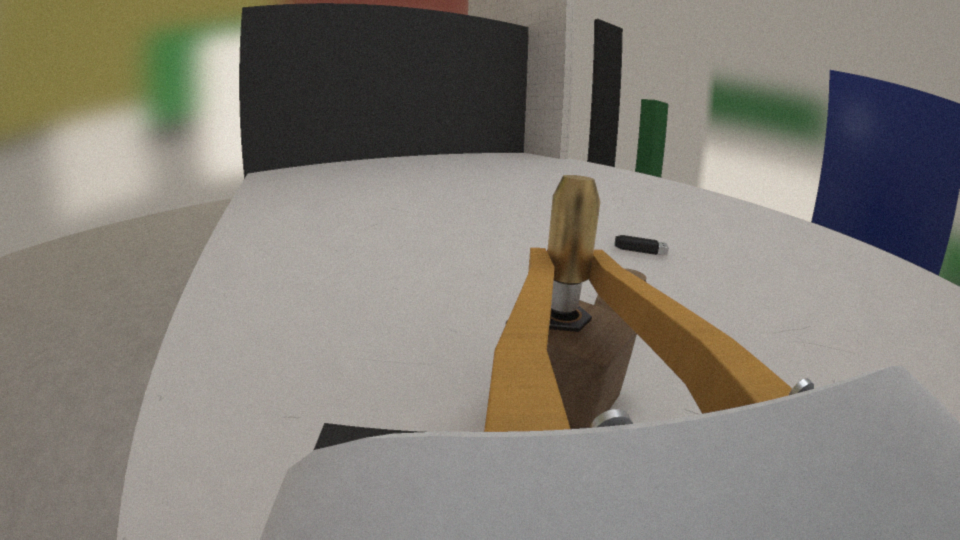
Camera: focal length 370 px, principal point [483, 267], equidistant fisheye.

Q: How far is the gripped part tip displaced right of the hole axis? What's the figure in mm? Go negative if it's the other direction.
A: -0.9
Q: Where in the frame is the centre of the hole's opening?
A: [563, 313]
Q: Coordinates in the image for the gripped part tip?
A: [562, 308]
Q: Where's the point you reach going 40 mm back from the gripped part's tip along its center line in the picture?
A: [576, 201]
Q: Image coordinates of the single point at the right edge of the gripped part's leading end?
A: [572, 309]
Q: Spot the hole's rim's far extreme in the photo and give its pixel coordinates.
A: [564, 305]
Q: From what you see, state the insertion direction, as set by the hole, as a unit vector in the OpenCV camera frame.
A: [-0.03, 0.92, 0.38]
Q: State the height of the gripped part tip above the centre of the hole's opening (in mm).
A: 2.8 mm
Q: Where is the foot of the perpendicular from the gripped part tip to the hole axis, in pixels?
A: [564, 306]
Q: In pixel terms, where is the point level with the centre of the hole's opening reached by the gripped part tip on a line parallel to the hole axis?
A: [561, 314]
